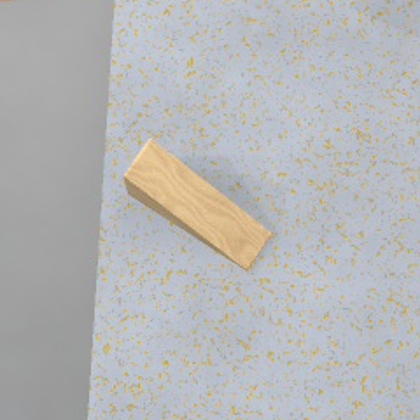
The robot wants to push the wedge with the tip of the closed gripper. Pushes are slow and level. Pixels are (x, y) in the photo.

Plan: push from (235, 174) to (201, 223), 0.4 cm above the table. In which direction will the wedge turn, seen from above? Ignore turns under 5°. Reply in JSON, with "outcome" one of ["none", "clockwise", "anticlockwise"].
{"outcome": "clockwise"}
